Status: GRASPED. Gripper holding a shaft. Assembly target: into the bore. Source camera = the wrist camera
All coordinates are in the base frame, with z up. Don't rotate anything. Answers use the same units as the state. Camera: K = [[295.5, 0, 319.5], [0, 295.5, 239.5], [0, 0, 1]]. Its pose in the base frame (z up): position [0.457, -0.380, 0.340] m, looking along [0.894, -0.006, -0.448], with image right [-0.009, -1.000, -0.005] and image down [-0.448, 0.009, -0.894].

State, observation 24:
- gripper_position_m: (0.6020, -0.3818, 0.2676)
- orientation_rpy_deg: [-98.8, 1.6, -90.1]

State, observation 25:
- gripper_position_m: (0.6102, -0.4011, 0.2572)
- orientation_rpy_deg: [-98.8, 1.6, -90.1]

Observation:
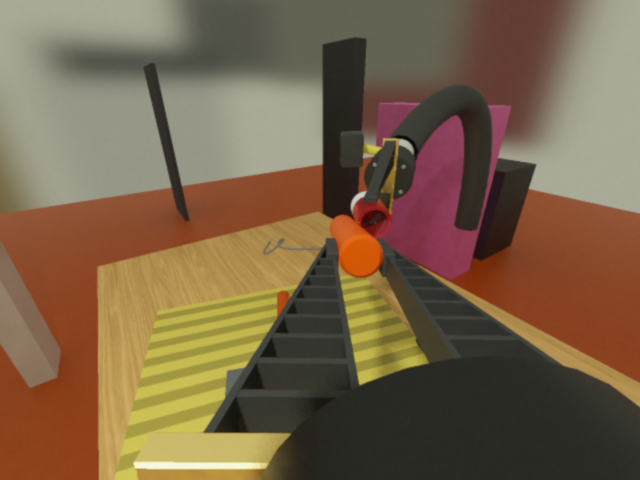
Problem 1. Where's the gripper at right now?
(0.6102, -0.4011, 0.2572)
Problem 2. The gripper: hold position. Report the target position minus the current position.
(0.0000, 0.0000, 0.0000)
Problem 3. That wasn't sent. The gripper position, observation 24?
(0.6020, -0.3818, 0.2676)
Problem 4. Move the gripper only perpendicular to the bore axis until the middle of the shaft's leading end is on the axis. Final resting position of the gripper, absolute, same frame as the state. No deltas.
(0.6101, -0.4322, 0.2561)
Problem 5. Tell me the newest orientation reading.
[-98.8, 1.6, -90.1]
